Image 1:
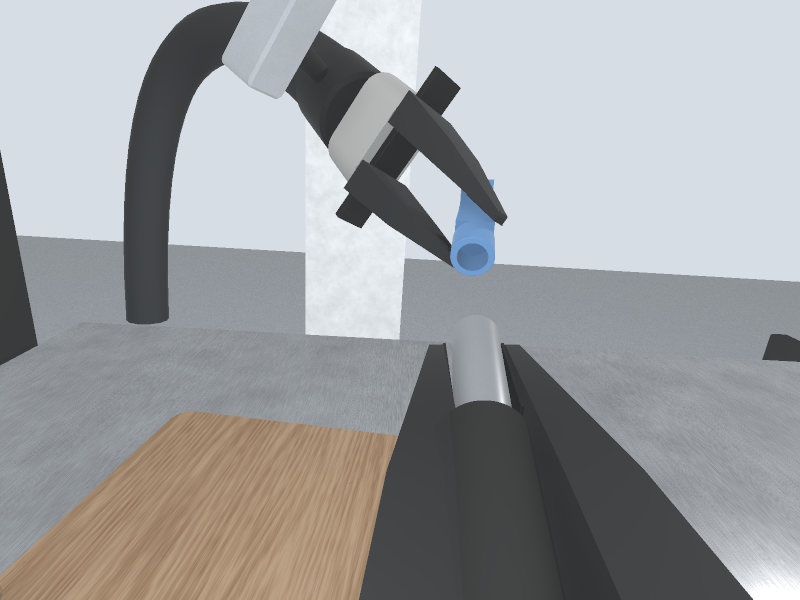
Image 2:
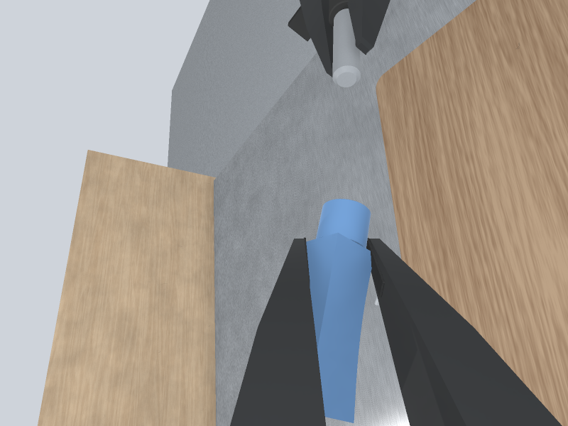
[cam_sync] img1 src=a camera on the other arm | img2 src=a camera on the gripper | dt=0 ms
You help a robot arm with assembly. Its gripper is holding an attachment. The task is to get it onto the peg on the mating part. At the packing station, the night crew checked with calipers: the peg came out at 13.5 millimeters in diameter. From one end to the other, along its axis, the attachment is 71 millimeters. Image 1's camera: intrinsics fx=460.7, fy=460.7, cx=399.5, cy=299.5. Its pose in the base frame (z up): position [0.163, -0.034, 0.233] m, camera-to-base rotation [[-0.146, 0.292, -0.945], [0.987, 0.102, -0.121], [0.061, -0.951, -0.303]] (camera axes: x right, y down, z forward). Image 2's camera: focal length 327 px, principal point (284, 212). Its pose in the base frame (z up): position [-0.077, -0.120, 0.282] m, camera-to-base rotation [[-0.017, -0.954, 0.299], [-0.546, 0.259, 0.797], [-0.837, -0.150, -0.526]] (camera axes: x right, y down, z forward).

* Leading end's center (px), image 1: (472, 257)
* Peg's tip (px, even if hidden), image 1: (475, 331)
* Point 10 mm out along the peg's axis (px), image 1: (473, 316)
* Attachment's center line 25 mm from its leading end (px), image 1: (474, 231)
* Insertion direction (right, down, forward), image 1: [-0.10, 0.43, -0.90]
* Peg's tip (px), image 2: (346, 79)
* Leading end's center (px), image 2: (346, 211)
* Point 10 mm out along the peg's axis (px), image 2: (346, 95)
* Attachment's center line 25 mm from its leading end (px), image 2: (336, 269)
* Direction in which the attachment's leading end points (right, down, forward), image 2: [0.24, -0.87, 0.44]
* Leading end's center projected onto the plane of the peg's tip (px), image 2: (345, 83)
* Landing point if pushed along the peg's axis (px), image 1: (480, 336)
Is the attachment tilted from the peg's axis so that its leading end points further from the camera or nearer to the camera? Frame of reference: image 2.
Further
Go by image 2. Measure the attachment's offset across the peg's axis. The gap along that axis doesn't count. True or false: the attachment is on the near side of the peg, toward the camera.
False
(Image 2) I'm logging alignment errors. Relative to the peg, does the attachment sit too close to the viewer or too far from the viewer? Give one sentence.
It sits too far from the viewer.
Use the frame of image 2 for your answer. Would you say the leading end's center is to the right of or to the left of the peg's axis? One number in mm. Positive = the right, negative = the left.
0
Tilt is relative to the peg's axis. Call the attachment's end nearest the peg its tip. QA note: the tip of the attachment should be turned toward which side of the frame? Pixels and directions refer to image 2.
Left
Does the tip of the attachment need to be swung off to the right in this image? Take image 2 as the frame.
No.
